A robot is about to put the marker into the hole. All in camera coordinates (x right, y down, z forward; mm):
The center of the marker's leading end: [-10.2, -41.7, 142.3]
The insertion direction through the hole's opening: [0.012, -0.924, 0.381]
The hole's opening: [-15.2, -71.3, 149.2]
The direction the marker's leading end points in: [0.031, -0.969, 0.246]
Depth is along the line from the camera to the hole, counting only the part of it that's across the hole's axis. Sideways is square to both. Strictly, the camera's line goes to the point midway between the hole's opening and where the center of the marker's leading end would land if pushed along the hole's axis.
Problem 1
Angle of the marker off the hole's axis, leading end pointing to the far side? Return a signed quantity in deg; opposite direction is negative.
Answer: -8

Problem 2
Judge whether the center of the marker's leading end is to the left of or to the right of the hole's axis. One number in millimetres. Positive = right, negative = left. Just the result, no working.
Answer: 5.9

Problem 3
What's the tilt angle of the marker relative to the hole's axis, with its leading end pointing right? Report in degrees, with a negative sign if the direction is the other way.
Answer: 0

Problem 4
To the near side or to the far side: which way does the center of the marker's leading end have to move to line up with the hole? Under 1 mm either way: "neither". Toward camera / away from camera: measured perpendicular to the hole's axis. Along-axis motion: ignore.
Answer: near side
